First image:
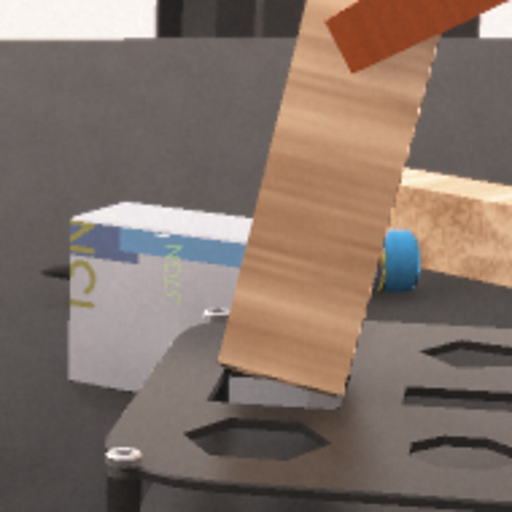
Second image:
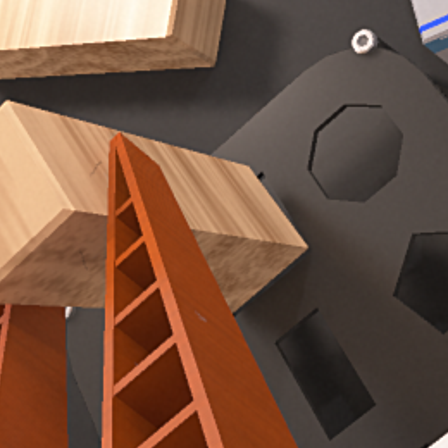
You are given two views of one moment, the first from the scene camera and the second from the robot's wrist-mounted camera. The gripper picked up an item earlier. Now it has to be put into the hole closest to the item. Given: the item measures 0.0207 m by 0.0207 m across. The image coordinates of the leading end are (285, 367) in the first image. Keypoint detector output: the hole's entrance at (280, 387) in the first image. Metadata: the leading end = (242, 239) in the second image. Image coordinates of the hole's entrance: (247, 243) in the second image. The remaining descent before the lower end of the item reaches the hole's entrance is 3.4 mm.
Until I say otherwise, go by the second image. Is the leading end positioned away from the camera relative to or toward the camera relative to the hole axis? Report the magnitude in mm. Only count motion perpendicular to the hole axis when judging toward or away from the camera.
0.9 mm toward
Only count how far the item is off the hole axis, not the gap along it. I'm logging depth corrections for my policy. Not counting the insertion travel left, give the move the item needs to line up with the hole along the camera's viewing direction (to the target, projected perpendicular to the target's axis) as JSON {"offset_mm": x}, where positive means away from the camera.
{"offset_mm": 0.9}
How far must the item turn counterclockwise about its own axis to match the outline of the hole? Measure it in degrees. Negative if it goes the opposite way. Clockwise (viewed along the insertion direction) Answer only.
-1
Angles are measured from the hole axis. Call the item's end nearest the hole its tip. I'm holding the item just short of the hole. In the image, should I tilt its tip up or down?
Down
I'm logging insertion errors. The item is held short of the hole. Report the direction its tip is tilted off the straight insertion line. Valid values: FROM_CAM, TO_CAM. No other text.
FROM_CAM
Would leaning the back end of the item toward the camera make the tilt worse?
Yes
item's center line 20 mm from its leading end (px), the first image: (314, 252)
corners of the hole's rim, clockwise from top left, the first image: (225, 366), (351, 374), (339, 409), (206, 401)
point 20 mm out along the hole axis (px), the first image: (284, 269)
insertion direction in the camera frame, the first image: [-0.01, 0.96, 0.27]
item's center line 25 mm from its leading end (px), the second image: (183, 230)
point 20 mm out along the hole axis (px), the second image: (191, 218)
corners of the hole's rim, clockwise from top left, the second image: (188, 235), (261, 171), (312, 251), (233, 318)
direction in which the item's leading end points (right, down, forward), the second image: [0.54, 0.22, 0.81]
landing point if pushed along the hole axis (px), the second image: (251, 243)
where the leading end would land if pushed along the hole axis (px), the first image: (284, 386)
